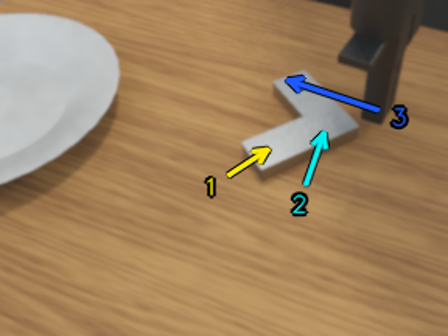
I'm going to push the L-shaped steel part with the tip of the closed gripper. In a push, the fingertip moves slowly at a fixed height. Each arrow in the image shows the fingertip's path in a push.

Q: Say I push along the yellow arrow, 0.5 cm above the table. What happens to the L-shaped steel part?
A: It slides along with almost no turn.
